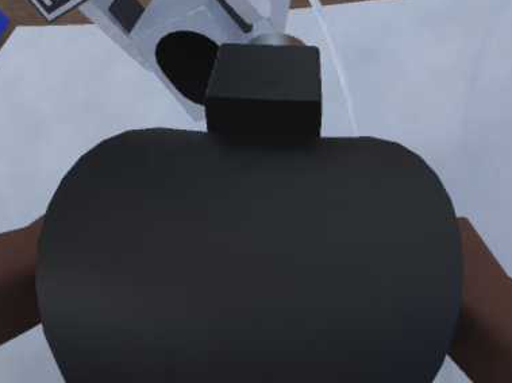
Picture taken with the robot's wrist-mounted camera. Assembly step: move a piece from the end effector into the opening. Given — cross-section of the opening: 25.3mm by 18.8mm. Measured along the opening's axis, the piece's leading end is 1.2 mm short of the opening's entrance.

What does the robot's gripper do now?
Tilt the piece's tail end 2.4° left and 5.0° away from the camera, pivoting on its leading end. Turn it 29.5° counterclockwise, as seen from its tail end. Shift the piece 18.2 mm left and 7.1 mm away from the camera. Then push it straight in.
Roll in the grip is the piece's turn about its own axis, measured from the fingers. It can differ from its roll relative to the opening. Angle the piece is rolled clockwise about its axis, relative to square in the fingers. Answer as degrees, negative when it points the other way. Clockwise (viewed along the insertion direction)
0.0
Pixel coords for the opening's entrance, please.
[198, 71]
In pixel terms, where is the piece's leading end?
[276, 74]
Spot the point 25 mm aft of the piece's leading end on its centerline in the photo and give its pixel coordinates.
[270, 147]
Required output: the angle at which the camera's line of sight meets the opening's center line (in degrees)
42.9
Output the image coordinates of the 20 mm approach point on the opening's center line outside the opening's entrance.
[176, 127]
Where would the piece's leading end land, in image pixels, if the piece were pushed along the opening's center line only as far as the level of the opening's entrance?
[277, 71]
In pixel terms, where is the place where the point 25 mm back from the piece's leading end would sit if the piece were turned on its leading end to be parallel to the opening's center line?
[262, 153]
